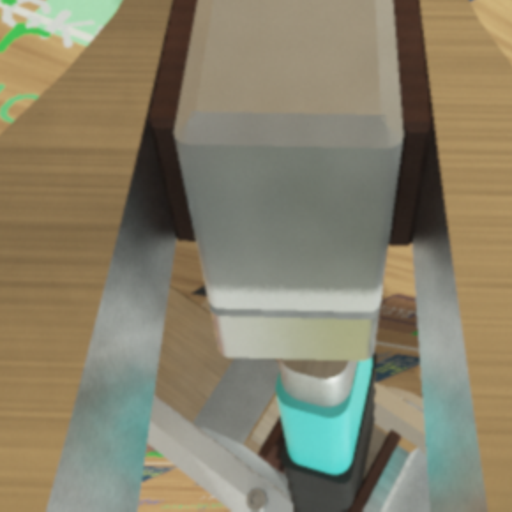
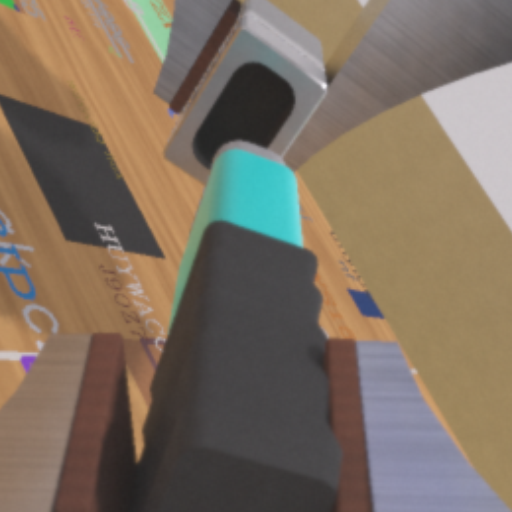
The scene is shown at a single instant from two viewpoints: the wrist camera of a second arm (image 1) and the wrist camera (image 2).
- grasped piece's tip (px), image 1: (323, 315)
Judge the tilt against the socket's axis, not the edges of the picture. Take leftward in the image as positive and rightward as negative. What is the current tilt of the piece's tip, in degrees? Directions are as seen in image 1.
3°
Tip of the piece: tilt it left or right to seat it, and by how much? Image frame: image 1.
Right by 3°
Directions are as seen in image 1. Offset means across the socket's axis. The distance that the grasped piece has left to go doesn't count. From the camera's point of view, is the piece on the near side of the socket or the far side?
The far side.
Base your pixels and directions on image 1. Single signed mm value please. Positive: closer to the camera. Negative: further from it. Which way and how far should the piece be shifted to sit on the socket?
3.7
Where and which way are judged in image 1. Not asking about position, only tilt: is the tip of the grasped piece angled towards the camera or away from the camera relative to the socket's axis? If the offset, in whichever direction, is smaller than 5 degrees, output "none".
none
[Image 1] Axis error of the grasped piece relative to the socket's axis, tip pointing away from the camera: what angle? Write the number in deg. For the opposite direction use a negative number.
0
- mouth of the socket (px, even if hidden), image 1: (299, 256)
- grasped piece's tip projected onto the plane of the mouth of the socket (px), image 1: (325, 226)
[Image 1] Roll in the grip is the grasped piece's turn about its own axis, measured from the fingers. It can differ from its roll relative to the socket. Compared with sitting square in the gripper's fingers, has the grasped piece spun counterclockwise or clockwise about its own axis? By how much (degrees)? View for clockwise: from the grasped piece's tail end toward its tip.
19 degrees clockwise
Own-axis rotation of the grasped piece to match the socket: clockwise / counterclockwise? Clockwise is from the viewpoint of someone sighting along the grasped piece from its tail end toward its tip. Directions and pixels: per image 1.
clockwise
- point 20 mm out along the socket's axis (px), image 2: (235, 164)
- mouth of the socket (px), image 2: (242, 123)
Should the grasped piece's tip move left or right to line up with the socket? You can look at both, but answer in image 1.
left
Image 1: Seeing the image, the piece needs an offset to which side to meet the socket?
The left
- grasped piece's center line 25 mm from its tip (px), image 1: (329, 386)
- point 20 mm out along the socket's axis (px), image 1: (301, 334)
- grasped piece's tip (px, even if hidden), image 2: (237, 205)
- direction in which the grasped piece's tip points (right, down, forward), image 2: [0.00, -0.59, 0.81]
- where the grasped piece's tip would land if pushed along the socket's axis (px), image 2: (245, 155)
